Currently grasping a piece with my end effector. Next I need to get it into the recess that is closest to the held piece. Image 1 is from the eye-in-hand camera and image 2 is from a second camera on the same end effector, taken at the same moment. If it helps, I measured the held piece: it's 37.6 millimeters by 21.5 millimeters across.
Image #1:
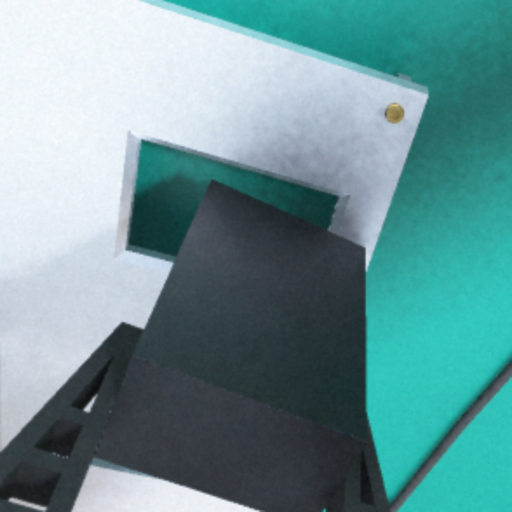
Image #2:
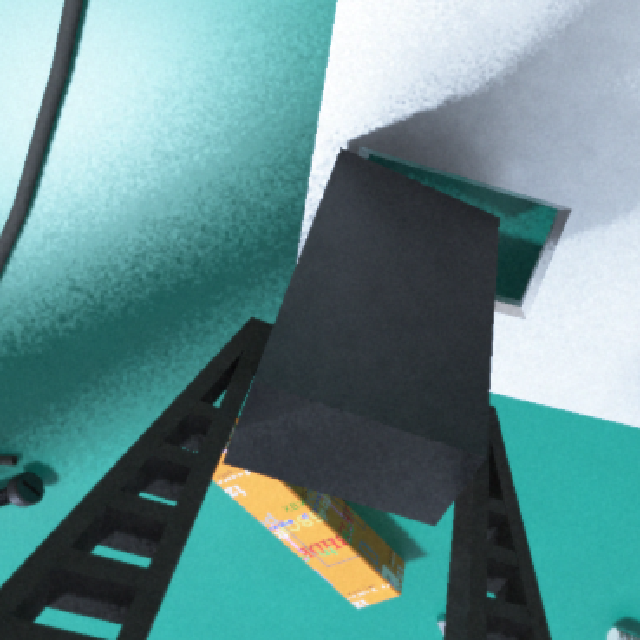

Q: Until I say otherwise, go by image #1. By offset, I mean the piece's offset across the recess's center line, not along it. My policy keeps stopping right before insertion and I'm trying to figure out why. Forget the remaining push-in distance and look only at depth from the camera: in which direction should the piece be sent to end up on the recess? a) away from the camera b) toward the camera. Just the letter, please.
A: b
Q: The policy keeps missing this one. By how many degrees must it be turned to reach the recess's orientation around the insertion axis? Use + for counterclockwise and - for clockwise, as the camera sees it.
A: 9°
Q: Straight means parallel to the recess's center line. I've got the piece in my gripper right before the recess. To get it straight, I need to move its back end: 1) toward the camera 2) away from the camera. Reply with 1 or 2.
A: 2
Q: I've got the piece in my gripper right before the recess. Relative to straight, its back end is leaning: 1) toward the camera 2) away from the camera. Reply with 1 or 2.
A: 1
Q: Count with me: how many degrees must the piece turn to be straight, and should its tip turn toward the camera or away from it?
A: 4 degrees, toward the camera.
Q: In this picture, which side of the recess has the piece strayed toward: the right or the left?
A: It has strayed toward the right.
